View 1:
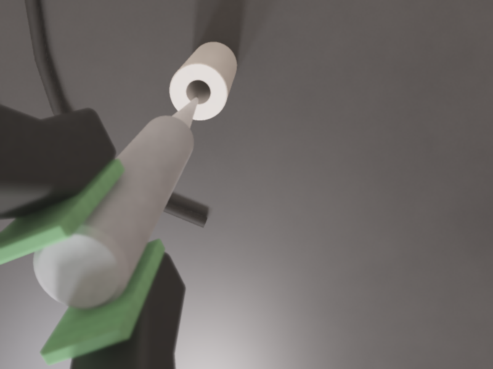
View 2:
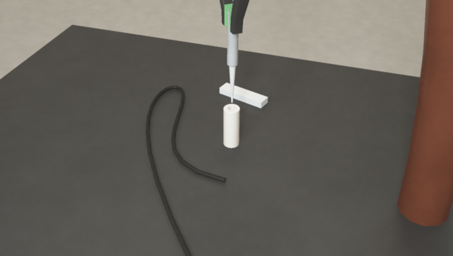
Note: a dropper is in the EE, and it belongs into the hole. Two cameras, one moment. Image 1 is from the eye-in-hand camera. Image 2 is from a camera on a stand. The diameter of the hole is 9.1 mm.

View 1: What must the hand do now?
Tilt the dropper's rear end 2° down in the image, pivoting on its tip. Shift the dropper 0.7 mm up in the image. Then push it straight in.
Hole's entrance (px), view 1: [198, 92]
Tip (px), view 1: [196, 100]
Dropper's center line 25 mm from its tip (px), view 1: [185, 115]
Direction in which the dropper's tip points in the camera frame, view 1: [0.03, -0.34, 0.94]
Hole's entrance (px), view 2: [231, 108]
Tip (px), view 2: [232, 102]
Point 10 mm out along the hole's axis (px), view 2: [231, 101]
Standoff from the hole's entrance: 9.3 mm
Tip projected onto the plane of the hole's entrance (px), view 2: [231, 108]
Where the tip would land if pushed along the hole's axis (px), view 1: [199, 94]
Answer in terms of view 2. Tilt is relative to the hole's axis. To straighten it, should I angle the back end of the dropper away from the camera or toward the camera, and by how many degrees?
Toward the camera, 2 degrees
